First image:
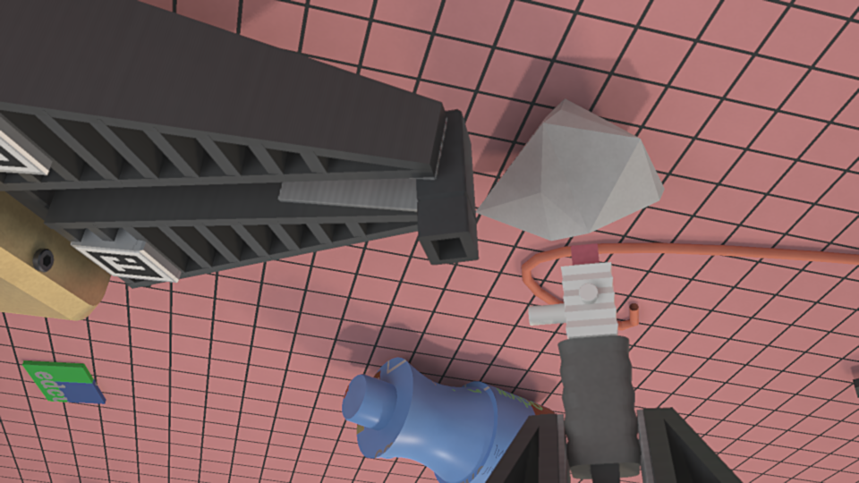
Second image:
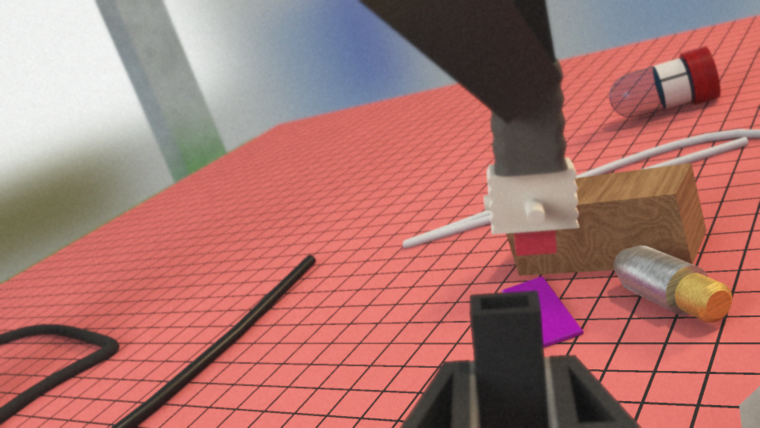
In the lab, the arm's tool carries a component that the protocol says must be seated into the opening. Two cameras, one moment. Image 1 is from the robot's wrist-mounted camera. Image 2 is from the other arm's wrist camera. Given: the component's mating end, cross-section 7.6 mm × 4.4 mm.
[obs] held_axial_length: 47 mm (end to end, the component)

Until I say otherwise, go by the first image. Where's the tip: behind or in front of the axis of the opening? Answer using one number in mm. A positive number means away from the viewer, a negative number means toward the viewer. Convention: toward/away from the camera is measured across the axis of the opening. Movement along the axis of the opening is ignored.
5.2
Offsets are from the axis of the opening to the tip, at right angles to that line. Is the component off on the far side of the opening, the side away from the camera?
Yes
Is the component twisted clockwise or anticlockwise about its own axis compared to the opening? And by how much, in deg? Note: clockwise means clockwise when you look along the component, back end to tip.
0 deg
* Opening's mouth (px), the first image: (449, 249)
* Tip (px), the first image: (584, 253)
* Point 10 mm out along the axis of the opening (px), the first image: (452, 305)
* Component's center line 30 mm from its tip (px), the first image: (601, 430)
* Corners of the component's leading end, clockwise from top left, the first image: (570, 245), (597, 242), (598, 261), (573, 263)
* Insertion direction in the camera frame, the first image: [-0.04, -0.90, 0.43]
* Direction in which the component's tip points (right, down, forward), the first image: [-0.01, -0.90, 0.43]
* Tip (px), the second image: (535, 250)
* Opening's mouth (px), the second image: (504, 302)
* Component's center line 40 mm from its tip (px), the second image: (521, 42)
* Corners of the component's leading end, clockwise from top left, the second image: (515, 247), (554, 244), (556, 253), (516, 256)
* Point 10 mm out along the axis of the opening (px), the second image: (499, 247)
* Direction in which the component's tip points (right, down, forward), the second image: [0.13, 0.94, 0.32]
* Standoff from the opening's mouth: 0.6 mm
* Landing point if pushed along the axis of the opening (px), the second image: (535, 253)
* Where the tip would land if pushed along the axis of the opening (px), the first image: (584, 250)
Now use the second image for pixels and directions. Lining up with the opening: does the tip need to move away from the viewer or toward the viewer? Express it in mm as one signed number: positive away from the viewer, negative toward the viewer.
-22.1
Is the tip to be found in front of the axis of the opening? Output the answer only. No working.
No
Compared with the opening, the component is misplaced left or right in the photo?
Right
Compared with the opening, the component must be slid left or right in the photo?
Left
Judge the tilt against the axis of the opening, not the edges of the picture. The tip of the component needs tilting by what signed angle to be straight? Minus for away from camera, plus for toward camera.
+2°
